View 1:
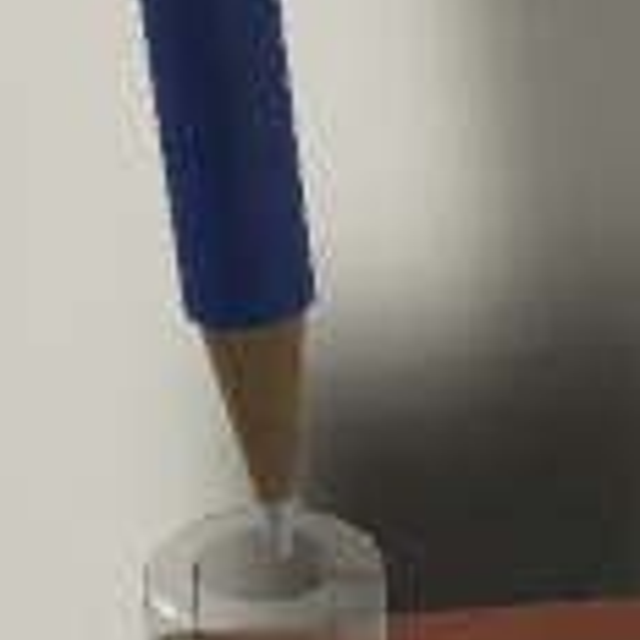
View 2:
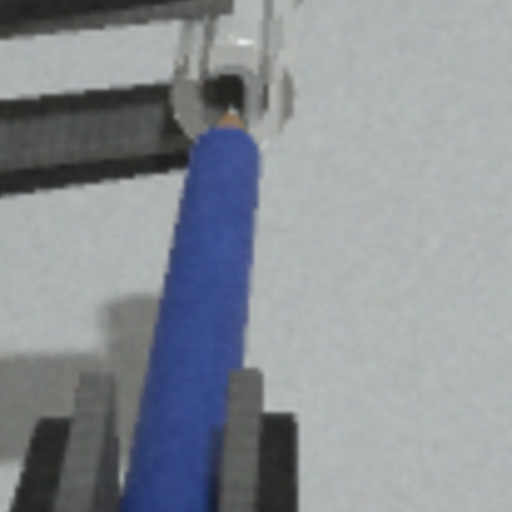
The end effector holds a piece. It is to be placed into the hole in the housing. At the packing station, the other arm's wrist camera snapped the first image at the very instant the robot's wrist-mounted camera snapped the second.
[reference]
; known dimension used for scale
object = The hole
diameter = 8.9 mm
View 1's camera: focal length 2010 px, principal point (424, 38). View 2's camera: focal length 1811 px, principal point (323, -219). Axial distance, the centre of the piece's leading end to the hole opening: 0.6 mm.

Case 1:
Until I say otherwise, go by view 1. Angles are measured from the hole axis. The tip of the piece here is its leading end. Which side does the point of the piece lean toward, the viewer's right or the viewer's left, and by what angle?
The viewer's right, 5°
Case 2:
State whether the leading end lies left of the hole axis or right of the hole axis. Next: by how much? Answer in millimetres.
1.3 mm right
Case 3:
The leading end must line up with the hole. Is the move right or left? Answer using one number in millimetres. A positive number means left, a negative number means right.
1.3
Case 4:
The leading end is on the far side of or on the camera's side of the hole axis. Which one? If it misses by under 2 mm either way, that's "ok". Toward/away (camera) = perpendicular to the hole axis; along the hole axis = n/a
ok
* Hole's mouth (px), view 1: (263, 563)
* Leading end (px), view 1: (284, 556)
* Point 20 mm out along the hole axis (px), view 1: (255, 270)
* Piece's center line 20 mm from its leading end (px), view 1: (244, 263)
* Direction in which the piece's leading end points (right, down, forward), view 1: [0.10, 0.95, 0.28]
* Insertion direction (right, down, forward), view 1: [0.00, 0.96, 0.28]
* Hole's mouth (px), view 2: (232, 98)
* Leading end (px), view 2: (232, 110)
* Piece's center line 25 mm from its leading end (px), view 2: (221, 184)
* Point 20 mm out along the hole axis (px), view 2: (225, 171)
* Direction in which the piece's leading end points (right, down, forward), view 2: [0.00, -0.14, 0.99]
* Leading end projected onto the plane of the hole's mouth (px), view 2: (232, 108)
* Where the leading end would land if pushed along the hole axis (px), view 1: (284, 564)
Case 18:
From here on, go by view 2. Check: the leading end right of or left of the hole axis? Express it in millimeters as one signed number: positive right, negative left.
0.1
